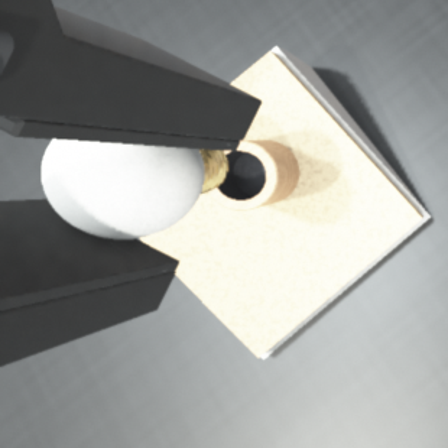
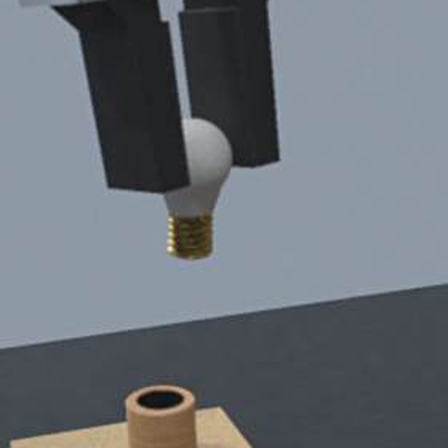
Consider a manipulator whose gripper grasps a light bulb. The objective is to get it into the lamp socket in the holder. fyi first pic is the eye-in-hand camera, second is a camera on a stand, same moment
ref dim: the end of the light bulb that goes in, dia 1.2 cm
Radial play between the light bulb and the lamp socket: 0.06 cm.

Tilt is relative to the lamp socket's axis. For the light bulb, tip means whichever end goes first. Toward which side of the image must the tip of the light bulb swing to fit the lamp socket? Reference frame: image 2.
Right
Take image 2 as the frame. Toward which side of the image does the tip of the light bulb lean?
Left
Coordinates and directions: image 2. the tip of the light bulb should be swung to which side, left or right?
right
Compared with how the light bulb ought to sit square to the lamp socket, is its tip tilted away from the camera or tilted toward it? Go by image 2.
Away from the camera
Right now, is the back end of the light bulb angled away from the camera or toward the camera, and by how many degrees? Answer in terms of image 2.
Toward the camera, 2.0 degrees
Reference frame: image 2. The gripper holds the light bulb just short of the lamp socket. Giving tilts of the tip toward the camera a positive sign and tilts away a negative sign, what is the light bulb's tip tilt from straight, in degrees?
-2.0°
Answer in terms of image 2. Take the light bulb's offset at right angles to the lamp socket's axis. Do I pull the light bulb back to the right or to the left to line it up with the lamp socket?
left
